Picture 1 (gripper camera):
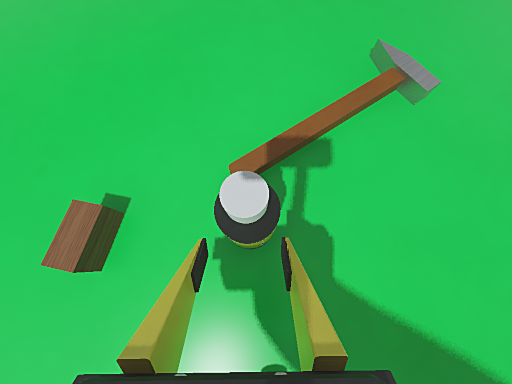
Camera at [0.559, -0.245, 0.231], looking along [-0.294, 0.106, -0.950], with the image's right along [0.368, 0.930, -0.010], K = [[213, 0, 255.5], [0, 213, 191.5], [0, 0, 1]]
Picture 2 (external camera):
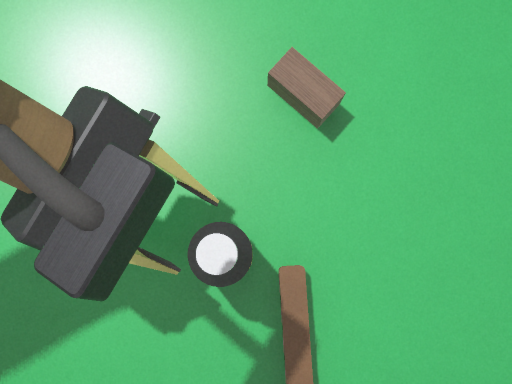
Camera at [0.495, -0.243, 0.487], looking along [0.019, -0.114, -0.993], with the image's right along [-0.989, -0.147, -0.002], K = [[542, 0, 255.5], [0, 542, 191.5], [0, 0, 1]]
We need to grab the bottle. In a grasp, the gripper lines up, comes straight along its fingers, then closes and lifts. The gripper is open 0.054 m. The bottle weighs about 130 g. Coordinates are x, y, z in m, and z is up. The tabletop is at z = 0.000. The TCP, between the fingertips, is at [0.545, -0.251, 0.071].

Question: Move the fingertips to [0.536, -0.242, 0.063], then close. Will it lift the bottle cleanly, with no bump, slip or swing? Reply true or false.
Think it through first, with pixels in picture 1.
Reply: Open fingertips: [217, 232] and [286, 230]
Their height above the table: 0.063 m
Way in: clear.
The fingers overlap it by 0.021 m from their tips.
Width at the pads: 0.044 m
Once gripped, the pads press on it about 25° from head-on.
Weight: about 130 g
Center of mass: [249, 217]
The pads can hold that.
Answer: true
